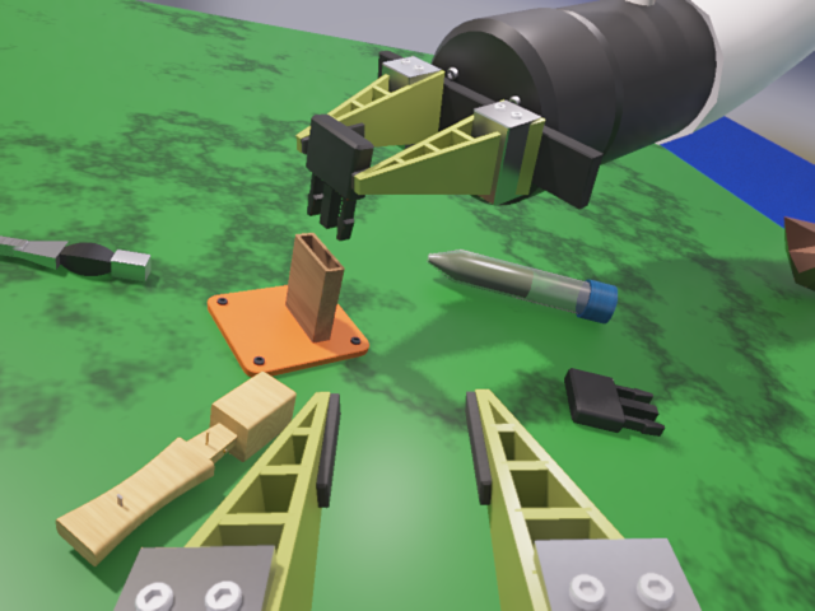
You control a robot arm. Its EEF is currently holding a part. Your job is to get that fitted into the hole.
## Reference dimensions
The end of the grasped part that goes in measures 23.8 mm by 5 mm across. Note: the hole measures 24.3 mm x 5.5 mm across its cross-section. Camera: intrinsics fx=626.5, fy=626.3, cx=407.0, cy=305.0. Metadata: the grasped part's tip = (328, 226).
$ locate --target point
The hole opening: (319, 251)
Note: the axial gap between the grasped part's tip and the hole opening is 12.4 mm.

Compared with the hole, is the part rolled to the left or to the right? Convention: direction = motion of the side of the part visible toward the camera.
Right

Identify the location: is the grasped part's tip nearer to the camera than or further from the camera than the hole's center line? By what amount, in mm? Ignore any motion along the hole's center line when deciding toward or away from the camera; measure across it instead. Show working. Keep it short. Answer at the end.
Tip at (328, 226), hole at (319, 251)
Gap along the axis ≈ 12.4 mm
Pushed straight in, it lands at (322, 254)
Its miss has a component of 3.0 px nearer to the camera
Scale that way ≈ 1.33 px/mm
Offset = 3.0 / 1.33 = 2.3 mm
So: 2.3 mm nearer

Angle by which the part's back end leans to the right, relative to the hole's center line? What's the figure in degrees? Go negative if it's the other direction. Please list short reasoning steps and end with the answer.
Tip at (328, 226)
30 mm back along its center line: (339, 148)
If it were straight, that would be at (342, 148)
The difference has a component of 2.8 px to the left
At about 2.99 px/mm, that's 2.8 / 2.99 = 0.9 mm
Its back end leans asin(0.9 / 30) = 2° that way, so its tip points to the right
So: -2

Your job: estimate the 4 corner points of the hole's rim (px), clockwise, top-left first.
(299, 235), (312, 234), (340, 267), (327, 269)

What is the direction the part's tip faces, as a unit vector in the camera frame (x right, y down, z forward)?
[-0.20, 0.80, 0.57]

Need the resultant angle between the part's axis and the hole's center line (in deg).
2
